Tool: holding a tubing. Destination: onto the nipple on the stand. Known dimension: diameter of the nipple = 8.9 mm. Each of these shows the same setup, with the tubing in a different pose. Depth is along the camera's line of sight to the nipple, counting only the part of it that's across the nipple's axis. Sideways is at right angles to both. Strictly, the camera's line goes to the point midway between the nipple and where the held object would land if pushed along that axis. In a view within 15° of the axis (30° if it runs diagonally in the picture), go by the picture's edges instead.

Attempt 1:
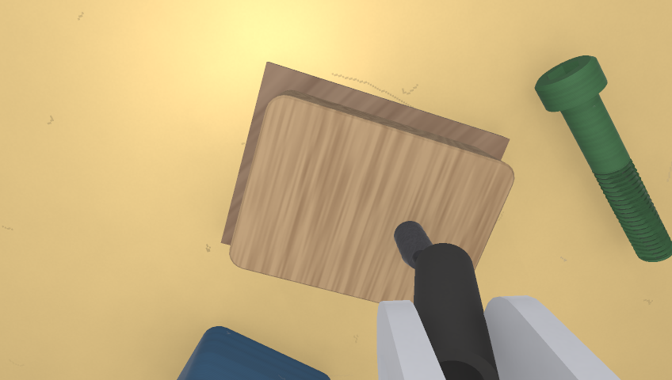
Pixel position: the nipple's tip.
(420, 257)
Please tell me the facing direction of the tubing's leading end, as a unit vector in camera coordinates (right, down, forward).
[0.20, -0.30, 0.93]

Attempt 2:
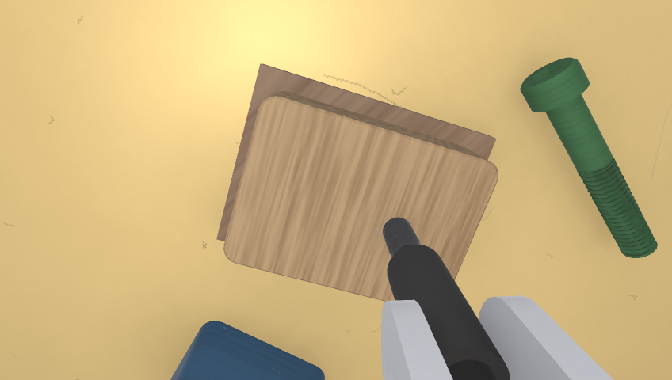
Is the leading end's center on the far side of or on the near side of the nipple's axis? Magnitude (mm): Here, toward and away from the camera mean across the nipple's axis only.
0.0 mm
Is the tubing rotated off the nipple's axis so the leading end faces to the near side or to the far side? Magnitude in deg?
0°
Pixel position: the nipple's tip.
(406, 252)
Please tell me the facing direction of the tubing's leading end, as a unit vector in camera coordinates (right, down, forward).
[-0.04, -0.28, 0.96]

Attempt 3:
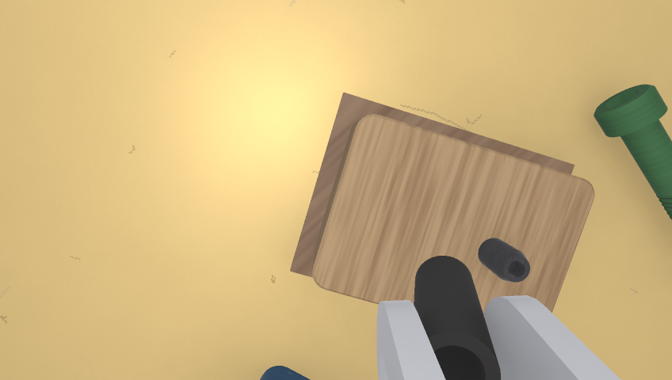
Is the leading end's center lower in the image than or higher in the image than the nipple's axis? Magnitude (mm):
Lower, 2.0 mm
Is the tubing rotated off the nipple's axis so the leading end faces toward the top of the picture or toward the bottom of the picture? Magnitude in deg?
Up, 2°
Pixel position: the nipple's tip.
(516, 269)
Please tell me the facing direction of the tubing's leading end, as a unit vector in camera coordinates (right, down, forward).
[0.20, -0.15, 0.97]

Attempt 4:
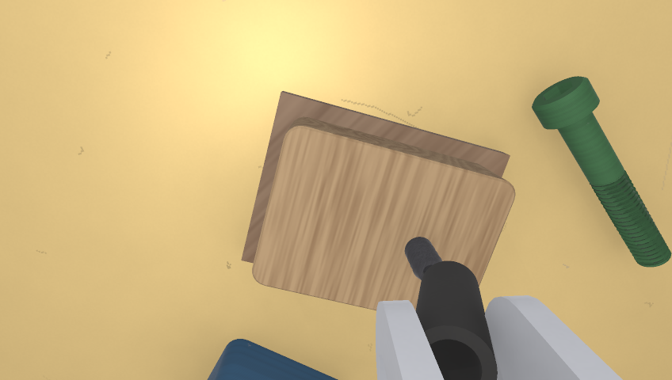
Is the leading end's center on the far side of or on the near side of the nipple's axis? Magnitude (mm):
Near side, 1.8 mm
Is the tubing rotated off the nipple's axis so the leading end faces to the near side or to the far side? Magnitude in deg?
Far side, 17°
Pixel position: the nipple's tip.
(430, 272)
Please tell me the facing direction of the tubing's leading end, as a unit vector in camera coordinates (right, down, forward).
[0.26, -0.09, 0.96]

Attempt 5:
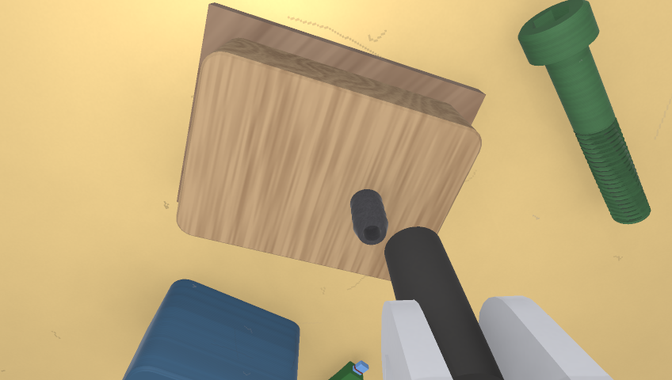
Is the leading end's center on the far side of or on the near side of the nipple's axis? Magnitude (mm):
Far side, 5.0 mm
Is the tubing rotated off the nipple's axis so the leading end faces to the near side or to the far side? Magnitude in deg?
Near side, 4°
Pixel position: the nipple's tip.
(372, 233)
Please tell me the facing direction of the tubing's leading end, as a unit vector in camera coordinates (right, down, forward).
[-0.08, -0.51, 0.85]

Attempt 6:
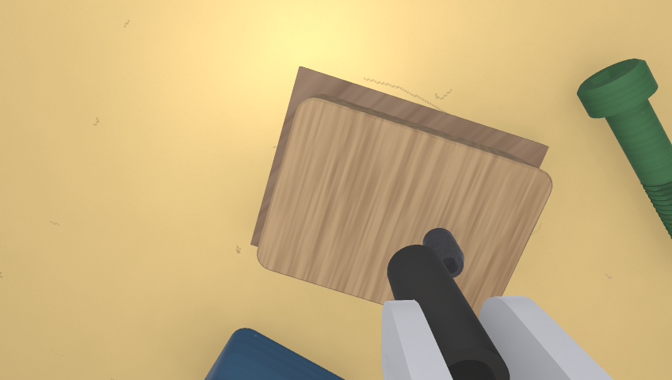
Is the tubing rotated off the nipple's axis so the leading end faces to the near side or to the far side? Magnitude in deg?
Near side, 3°
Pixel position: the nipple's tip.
(449, 265)
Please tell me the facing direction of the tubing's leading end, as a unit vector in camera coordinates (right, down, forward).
[-0.04, -0.28, 0.96]

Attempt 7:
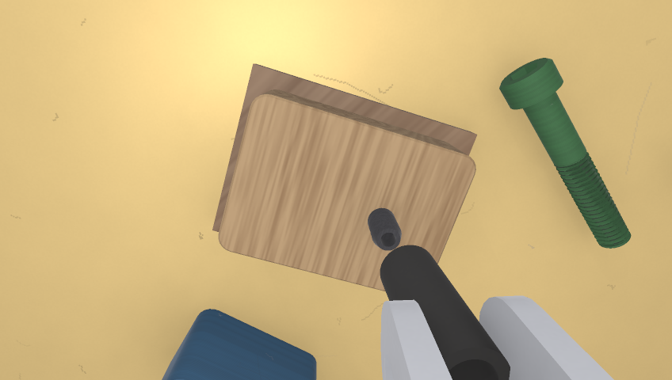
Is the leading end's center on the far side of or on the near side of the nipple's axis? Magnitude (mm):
Far side, 0.7 mm
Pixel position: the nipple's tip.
(388, 239)
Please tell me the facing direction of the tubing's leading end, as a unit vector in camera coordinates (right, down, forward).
[-0.11, -0.28, 0.96]

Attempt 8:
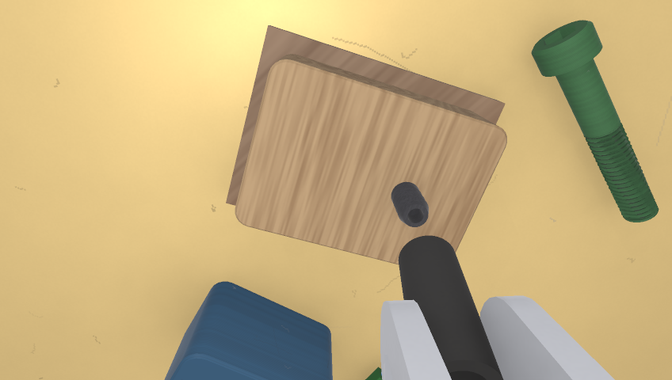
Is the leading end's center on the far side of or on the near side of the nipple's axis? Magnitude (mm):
Far side, 3.8 mm
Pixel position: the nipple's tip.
(415, 215)
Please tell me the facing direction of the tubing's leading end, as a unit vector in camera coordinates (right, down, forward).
[0.05, -0.39, 0.92]
